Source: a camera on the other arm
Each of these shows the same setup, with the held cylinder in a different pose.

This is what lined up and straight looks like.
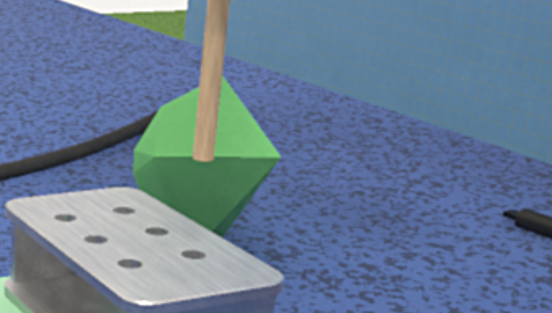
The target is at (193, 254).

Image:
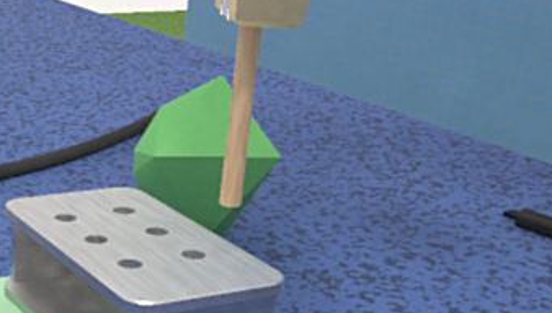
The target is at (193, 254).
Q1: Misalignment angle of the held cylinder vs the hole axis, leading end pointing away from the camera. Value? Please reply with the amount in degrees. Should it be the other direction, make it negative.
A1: +1.1

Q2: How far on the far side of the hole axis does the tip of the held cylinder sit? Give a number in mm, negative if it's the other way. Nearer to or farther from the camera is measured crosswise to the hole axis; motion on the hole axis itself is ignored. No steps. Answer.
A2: -5.0

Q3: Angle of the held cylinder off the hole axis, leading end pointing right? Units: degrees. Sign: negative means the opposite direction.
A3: -0.2

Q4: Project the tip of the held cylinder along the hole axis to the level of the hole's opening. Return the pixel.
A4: (223, 264)

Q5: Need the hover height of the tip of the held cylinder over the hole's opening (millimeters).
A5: 15.7

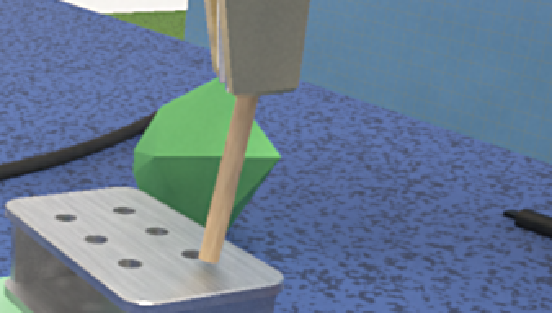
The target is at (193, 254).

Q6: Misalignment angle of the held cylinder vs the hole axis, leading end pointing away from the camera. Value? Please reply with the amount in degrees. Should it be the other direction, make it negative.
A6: -4.3

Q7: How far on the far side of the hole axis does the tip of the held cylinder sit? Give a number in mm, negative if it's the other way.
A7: -6.7

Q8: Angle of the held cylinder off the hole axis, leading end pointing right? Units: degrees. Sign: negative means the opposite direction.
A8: -7.1

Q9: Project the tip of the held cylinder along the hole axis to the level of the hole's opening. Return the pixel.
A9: (208, 265)

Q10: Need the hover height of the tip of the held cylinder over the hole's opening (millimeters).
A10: 1.6

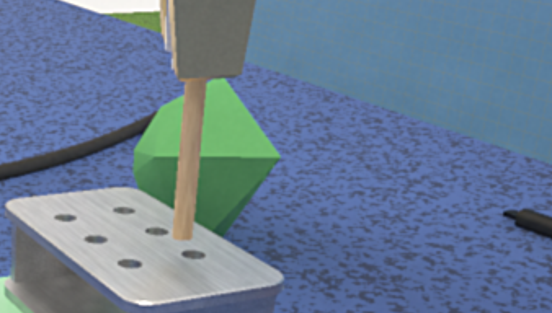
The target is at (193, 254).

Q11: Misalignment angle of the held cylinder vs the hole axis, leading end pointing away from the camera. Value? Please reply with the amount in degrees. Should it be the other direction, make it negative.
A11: -1.5

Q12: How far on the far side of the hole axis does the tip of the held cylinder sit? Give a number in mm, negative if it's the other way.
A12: -0.9

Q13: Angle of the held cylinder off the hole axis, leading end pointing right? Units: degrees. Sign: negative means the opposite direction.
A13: +0.3

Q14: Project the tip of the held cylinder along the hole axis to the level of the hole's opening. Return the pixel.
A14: (180, 254)

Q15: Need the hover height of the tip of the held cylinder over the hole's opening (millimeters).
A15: 4.6
